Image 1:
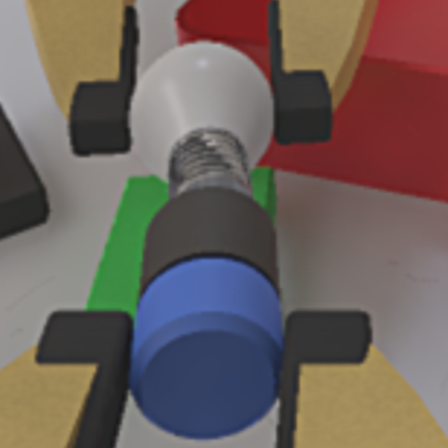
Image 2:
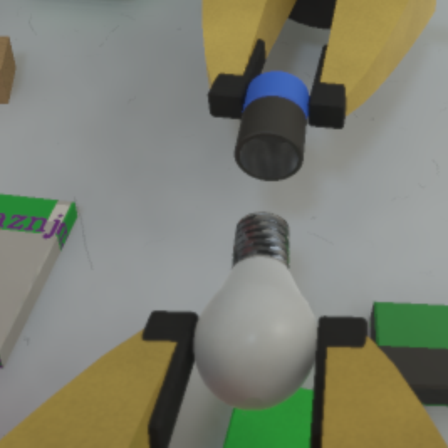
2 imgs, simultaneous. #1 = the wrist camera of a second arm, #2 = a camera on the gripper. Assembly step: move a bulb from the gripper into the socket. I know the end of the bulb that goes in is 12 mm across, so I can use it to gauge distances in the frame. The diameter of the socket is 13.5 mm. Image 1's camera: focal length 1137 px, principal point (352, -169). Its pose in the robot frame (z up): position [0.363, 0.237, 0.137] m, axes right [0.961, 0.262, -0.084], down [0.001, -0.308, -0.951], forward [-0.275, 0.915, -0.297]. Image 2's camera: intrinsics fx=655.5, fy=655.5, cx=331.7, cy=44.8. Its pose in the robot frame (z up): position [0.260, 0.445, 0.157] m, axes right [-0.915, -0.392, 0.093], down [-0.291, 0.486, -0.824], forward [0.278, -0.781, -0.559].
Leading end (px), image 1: (212, 210)
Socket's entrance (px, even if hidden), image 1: (210, 241)
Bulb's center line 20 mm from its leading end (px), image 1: (204, 135)
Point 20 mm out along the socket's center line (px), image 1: (212, 153)
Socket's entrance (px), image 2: (268, 158)
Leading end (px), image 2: (262, 228)
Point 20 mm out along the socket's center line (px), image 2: (258, 226)
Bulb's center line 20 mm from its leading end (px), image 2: (258, 311)
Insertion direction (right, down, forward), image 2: [0.03, -0.57, 0.82]
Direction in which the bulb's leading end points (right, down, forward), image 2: [-0.04, -0.57, 0.82]
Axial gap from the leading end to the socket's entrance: 15.4 mm
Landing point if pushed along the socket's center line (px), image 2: (270, 176)
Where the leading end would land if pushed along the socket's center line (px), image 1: (211, 284)
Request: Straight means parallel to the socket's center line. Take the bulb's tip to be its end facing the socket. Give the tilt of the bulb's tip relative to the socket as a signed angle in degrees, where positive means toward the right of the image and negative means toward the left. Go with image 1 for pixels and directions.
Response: +4°
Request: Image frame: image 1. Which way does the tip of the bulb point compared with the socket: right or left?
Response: Right
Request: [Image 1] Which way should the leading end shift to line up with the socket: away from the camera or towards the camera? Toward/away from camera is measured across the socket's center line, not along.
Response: Towards
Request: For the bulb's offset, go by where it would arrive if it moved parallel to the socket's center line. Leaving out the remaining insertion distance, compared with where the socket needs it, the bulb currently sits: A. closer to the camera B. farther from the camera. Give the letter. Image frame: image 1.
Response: B
